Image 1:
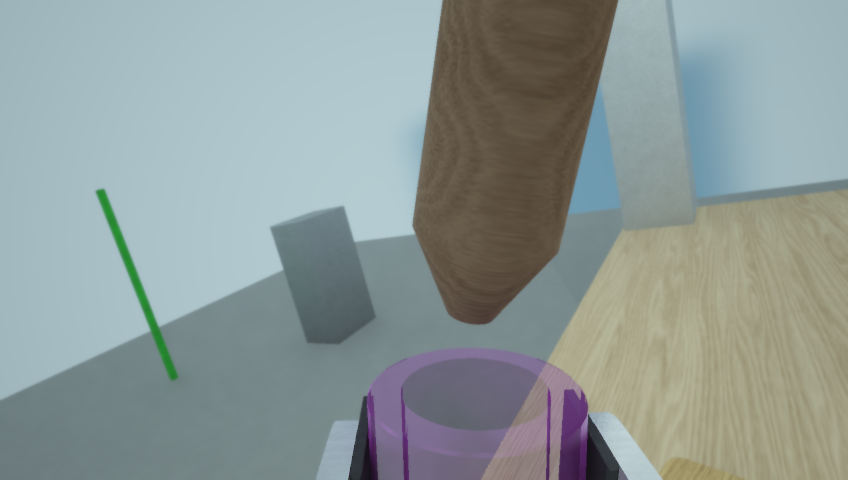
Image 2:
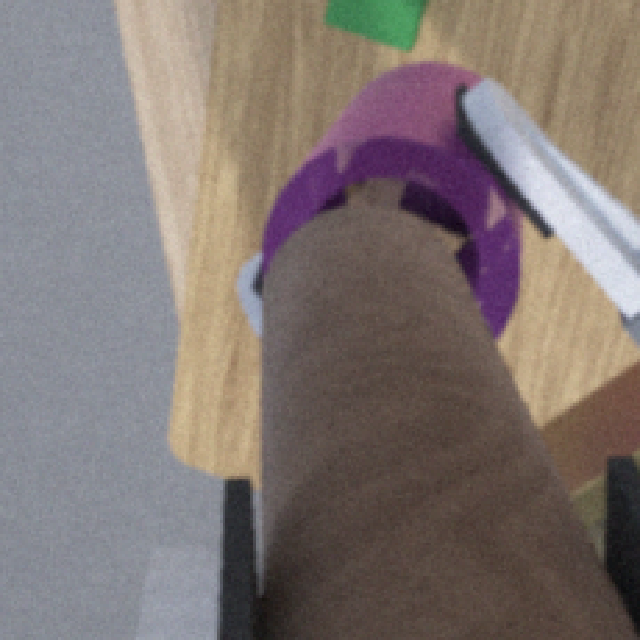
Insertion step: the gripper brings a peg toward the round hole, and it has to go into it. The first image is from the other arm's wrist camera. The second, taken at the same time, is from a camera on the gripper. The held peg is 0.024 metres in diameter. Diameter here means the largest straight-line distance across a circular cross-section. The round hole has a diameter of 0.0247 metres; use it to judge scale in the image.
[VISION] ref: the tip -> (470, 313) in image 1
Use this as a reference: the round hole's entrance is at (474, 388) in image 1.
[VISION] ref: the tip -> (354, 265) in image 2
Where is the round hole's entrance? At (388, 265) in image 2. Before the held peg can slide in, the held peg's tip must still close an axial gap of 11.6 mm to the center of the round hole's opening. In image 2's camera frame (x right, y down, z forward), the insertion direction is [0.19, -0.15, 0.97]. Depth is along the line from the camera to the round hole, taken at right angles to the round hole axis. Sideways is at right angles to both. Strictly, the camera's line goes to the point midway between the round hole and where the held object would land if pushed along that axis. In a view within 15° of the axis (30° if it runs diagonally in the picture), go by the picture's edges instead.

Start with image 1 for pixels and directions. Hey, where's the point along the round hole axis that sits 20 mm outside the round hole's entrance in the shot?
(473, 271)
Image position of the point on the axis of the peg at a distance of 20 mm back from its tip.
(490, 200)
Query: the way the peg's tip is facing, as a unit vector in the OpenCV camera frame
[-0.14, 0.95, 0.29]
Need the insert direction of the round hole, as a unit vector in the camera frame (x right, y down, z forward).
[0.03, 0.99, 0.16]
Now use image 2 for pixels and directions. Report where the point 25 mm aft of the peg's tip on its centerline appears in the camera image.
(371, 338)
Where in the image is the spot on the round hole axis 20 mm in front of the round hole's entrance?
(369, 315)
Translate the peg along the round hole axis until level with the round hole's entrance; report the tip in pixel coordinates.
(366, 239)
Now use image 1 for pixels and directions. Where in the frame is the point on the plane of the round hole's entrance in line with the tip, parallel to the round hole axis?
(470, 376)
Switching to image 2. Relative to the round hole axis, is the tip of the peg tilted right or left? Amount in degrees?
11° left
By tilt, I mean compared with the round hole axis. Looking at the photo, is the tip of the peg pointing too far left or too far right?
It's pointing too far left.
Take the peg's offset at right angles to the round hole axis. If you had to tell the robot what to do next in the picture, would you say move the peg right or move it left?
I'd say move it right.
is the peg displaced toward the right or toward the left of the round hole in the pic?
toward the left
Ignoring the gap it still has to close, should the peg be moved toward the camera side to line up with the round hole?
No
